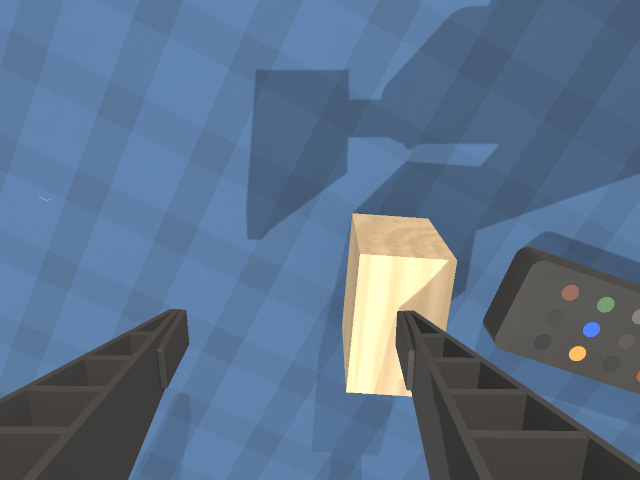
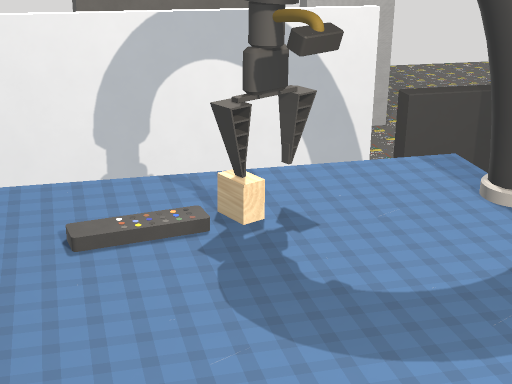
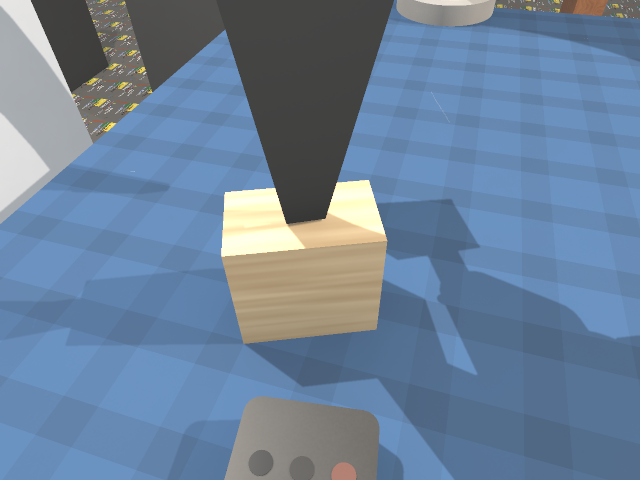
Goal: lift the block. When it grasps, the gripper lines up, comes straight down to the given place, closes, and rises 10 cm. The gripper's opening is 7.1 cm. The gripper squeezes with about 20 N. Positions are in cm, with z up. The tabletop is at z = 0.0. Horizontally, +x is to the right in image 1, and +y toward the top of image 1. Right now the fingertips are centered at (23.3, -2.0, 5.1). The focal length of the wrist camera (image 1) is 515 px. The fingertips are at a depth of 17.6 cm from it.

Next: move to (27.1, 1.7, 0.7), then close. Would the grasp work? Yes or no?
No

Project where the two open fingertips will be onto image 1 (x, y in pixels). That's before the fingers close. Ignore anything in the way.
(304, 191) and (482, 192)

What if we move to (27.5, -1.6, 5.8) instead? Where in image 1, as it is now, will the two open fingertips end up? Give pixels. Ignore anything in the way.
(311, 326) and (529, 328)
